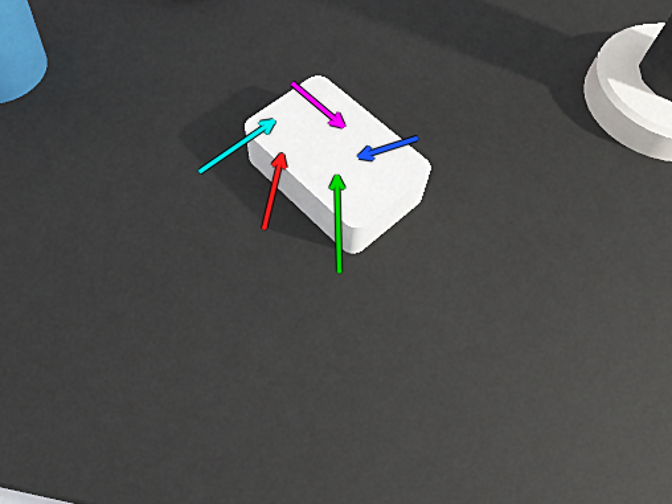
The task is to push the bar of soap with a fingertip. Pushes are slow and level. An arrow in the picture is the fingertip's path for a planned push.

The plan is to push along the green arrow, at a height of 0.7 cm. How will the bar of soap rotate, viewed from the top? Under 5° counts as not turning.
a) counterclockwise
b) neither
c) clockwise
a
